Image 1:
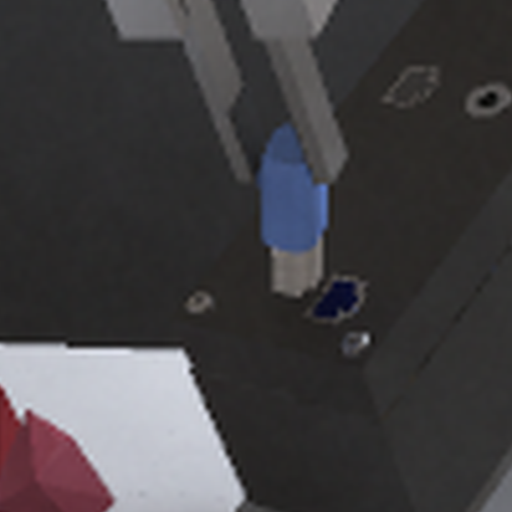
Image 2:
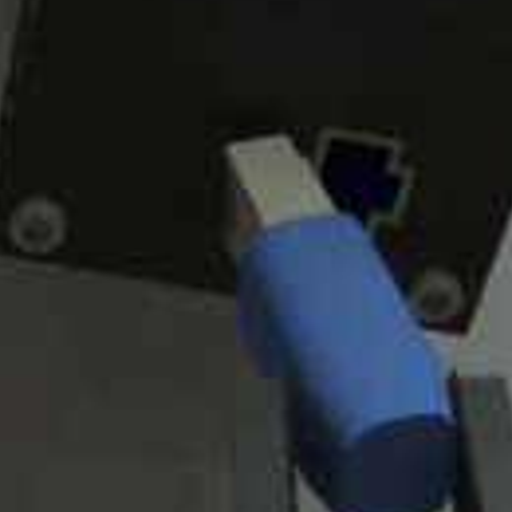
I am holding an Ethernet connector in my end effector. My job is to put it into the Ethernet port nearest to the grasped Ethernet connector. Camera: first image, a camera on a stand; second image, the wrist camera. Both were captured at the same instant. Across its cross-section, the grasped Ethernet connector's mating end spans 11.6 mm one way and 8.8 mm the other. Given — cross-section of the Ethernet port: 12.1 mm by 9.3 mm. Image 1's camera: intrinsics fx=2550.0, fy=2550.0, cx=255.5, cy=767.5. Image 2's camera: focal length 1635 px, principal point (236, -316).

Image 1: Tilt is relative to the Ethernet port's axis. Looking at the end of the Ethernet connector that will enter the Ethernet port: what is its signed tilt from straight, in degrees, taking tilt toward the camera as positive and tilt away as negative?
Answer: -7°

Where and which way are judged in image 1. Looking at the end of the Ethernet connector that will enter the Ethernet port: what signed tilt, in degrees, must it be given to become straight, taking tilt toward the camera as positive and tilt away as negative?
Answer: 7°

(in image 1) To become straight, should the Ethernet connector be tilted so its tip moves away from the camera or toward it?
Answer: It should be tilted so its tip moves toward the camera.

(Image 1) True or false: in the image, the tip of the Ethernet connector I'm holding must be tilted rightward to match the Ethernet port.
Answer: True

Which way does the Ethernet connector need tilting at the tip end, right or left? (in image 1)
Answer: Right

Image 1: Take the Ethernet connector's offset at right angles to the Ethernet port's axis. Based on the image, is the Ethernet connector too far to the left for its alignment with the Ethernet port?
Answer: Yes

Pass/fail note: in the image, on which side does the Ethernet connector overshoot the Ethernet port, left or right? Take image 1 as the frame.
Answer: Left

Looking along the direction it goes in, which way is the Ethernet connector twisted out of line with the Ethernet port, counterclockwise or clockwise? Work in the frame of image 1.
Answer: It's twisted 13° counterclockwise out of line.

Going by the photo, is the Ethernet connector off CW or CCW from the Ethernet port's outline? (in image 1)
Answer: It's off 13° CCW.

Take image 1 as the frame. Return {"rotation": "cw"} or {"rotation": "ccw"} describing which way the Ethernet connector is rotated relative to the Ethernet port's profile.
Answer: {"rotation": "ccw"}

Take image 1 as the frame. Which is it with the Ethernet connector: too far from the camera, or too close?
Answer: Too far from the camera, 8.2 mm.

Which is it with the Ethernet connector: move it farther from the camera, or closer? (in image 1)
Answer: Move it closer to the camera, 8.2 mm.

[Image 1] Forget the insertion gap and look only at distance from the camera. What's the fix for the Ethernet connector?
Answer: Move it toward the camera.
